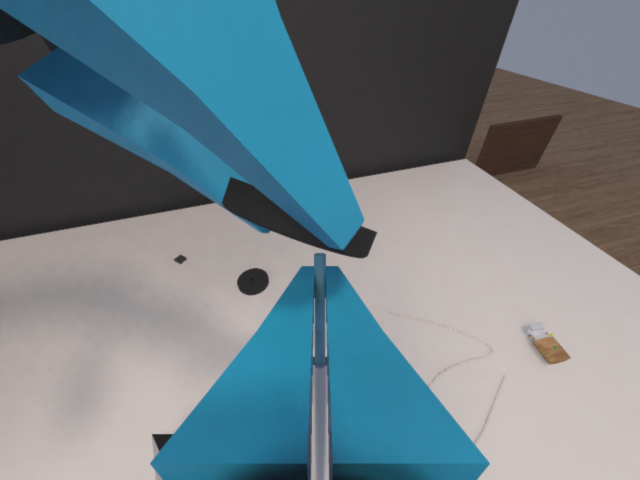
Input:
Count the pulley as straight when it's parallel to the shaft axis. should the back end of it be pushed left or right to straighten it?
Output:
left
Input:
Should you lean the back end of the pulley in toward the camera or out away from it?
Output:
toward
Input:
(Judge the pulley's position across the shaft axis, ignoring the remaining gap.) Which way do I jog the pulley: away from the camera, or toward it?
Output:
away
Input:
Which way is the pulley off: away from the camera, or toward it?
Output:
toward
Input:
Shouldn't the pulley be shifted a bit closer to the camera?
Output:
No
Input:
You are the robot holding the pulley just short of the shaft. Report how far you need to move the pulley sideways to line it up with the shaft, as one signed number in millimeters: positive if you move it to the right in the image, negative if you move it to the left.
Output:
+9.0 mm
